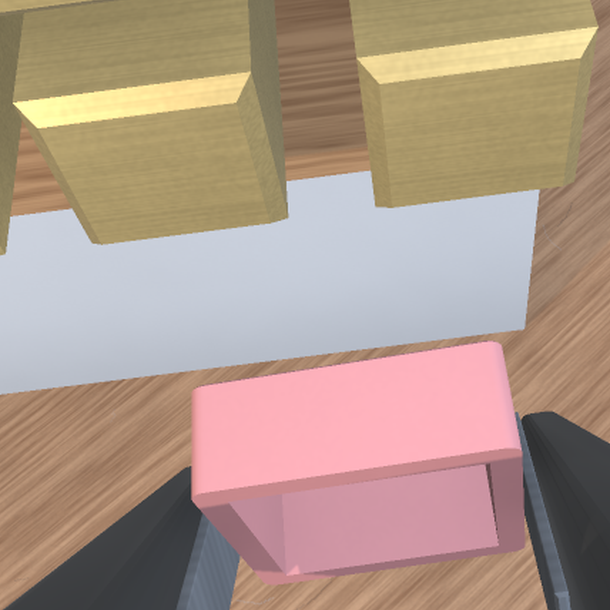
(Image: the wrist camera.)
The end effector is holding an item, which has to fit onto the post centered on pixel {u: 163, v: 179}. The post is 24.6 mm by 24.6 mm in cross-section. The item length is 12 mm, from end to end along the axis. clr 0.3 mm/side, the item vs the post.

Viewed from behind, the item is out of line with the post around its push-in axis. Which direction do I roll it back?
Clockwise

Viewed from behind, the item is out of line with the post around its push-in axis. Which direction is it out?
Counterclockwise

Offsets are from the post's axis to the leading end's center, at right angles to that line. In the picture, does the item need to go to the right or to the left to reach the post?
It needs to go to the left.

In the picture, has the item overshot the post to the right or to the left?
It has overshot to the right.

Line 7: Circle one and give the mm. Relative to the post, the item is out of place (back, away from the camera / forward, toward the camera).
Back, away from the camera, 12.7 mm

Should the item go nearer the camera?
Yes
